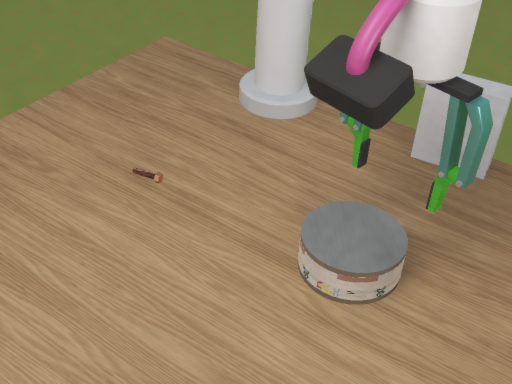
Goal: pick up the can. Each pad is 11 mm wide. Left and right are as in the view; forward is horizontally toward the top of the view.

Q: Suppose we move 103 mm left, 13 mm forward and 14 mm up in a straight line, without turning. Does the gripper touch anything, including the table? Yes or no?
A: No
